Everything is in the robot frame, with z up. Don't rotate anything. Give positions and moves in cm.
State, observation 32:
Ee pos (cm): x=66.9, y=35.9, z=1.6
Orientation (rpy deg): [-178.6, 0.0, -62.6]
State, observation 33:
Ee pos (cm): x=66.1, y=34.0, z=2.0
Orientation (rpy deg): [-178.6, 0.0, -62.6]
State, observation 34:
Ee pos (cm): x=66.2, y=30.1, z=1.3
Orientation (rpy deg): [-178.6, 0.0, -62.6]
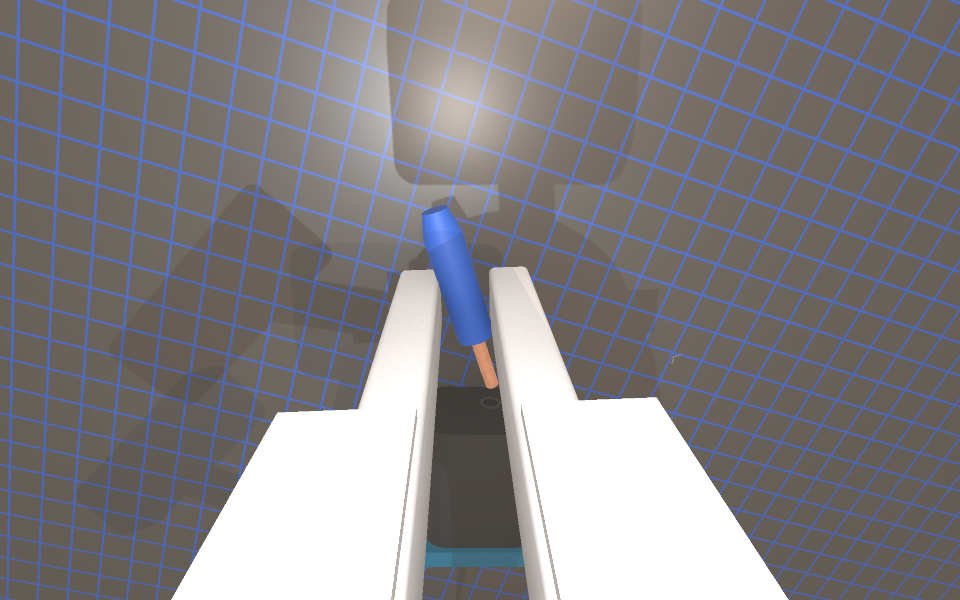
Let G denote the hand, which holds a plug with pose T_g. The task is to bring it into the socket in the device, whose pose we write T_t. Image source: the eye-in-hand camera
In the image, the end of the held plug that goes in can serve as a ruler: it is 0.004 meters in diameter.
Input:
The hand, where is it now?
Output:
x=66.2, y=30.1, z=1.3

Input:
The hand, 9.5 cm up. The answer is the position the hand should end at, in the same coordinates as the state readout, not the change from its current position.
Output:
x=66.2, y=30.1, z=10.8
